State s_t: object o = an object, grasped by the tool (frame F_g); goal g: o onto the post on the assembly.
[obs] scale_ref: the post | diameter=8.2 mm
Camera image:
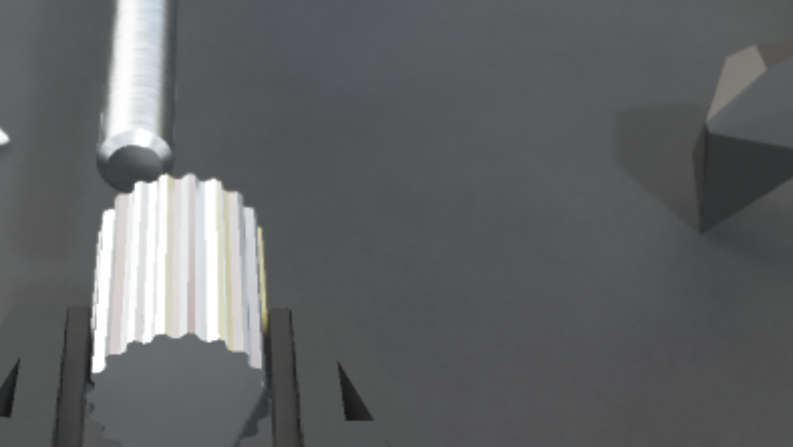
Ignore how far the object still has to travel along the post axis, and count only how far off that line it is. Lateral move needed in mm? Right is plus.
-4.9 mm
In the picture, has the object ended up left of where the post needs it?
No
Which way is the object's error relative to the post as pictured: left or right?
Right
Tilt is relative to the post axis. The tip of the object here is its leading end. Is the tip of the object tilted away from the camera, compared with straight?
No
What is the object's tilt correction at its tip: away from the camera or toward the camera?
The tip needs 3° away from the camera.
